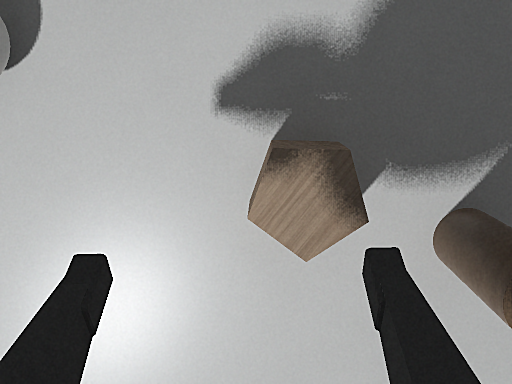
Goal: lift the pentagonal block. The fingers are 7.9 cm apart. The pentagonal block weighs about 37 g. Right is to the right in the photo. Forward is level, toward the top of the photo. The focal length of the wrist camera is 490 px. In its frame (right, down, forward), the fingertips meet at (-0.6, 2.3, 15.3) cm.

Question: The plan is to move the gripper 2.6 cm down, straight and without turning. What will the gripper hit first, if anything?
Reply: Nothing

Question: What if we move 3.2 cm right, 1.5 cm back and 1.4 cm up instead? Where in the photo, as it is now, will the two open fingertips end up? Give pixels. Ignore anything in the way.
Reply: (210, 333) and (483, 328)

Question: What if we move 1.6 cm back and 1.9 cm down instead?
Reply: (129, 291) and (350, 287)

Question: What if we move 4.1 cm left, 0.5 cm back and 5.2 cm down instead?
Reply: (52, 233) and (240, 228)

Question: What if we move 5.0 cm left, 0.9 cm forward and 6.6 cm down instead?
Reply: (41, 195) and (219, 190)

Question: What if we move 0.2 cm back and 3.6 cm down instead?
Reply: (139, 237) and (344, 233)

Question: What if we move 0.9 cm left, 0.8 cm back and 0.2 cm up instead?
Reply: (81, 292) and (334, 287)

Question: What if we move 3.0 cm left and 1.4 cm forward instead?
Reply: (10, 222) and (266, 216)
